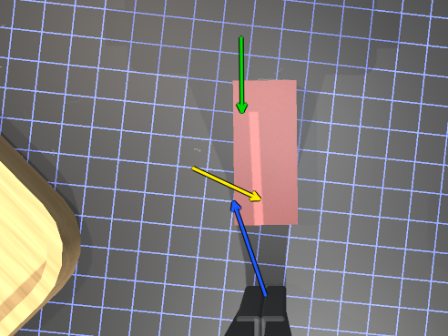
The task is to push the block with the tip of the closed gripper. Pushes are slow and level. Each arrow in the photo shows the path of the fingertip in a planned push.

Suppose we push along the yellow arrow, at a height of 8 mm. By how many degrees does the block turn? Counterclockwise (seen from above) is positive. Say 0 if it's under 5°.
32
